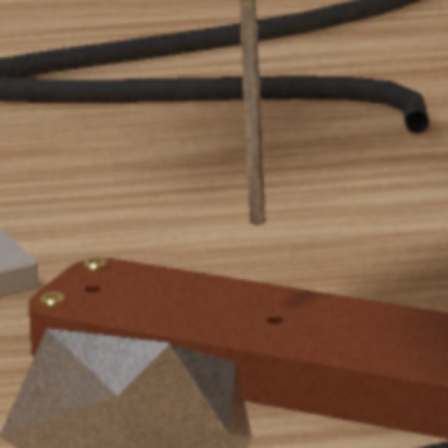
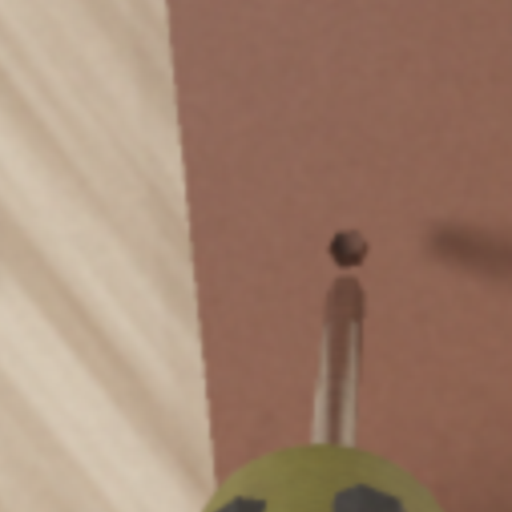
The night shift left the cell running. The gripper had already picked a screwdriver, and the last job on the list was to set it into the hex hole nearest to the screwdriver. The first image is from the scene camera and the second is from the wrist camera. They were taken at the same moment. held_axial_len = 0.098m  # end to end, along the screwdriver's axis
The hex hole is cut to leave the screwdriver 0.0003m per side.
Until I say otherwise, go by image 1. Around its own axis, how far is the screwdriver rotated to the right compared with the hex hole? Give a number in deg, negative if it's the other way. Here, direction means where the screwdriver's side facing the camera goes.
-4
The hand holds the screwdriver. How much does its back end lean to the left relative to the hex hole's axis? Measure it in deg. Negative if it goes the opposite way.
1
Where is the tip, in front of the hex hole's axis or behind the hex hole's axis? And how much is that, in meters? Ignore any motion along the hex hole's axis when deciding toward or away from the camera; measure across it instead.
Behind, 0.001 m
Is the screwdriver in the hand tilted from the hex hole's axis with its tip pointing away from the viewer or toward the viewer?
Away
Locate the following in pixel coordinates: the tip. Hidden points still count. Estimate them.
(257, 223)
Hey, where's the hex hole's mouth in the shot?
(274, 320)
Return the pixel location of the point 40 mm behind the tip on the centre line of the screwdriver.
(249, 27)
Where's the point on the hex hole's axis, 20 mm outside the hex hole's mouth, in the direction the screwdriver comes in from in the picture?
(273, 223)
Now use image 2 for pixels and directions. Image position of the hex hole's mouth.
(348, 249)
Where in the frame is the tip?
(345, 292)
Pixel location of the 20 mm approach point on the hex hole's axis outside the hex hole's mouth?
(353, 328)
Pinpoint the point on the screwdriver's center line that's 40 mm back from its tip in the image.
(328, 500)
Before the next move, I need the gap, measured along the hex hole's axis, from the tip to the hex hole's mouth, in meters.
0.020 m
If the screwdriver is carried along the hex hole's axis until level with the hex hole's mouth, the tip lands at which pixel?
(341, 215)
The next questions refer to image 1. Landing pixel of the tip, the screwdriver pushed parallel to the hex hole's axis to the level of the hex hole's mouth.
(259, 318)
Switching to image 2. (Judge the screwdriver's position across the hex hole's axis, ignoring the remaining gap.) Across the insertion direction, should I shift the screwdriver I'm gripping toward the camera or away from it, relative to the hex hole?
I should shift it away from the camera.
